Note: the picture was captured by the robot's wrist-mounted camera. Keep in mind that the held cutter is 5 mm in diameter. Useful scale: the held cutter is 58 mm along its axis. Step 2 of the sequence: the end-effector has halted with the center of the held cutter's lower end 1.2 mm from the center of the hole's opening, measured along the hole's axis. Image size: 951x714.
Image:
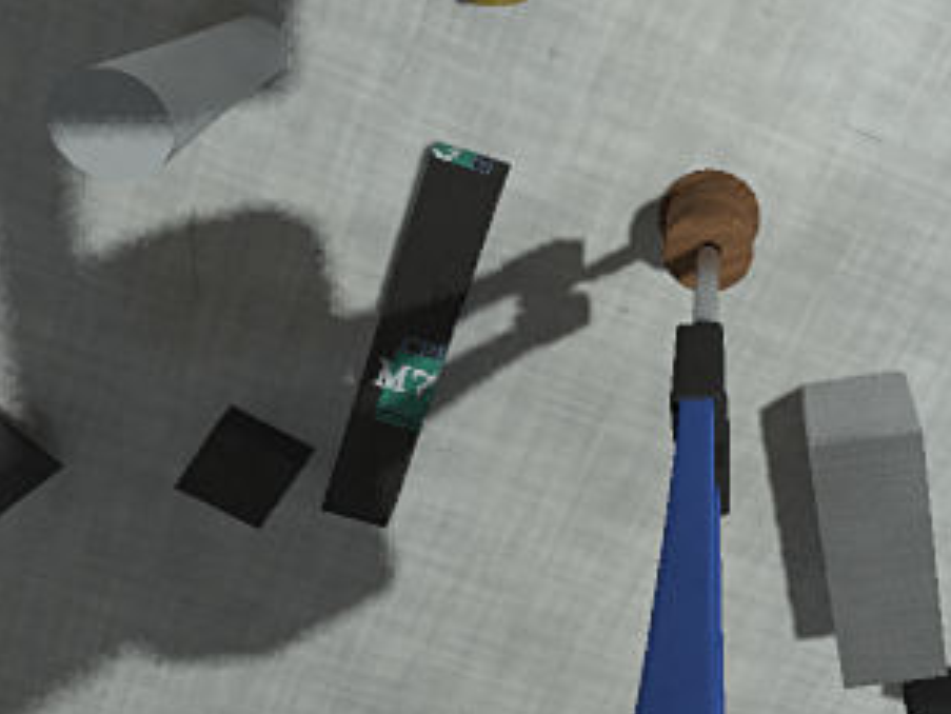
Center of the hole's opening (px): (708, 253)
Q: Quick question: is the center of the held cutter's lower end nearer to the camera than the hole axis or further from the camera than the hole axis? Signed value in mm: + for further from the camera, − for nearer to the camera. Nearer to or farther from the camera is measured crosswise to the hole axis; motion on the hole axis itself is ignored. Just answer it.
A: -0.2
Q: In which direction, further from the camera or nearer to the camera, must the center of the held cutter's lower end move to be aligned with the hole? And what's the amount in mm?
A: 0.2 mm further
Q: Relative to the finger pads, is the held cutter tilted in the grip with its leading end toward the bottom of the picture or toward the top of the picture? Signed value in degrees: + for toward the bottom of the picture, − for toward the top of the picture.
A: 0
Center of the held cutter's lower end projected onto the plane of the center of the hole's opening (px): (708, 252)
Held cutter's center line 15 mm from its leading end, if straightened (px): (706, 295)
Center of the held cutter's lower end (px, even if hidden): (707, 255)
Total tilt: 0°
